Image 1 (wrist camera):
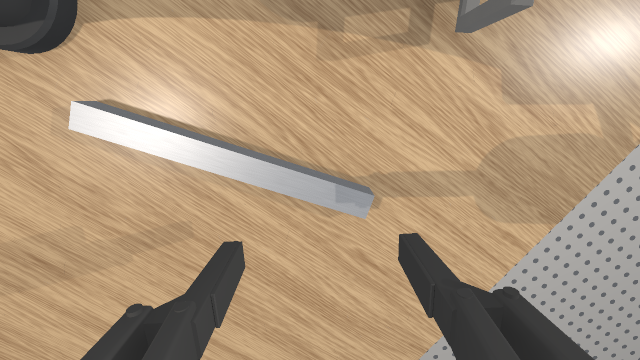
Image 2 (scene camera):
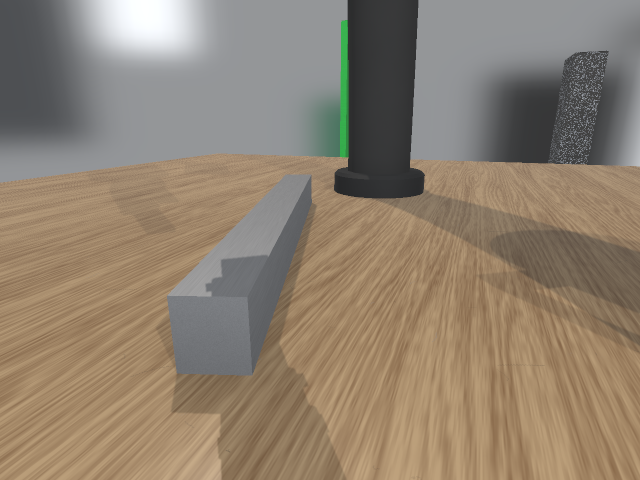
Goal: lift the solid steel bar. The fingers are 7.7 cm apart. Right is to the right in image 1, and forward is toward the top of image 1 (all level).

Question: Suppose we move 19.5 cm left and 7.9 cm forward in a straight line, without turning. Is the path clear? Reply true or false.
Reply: true
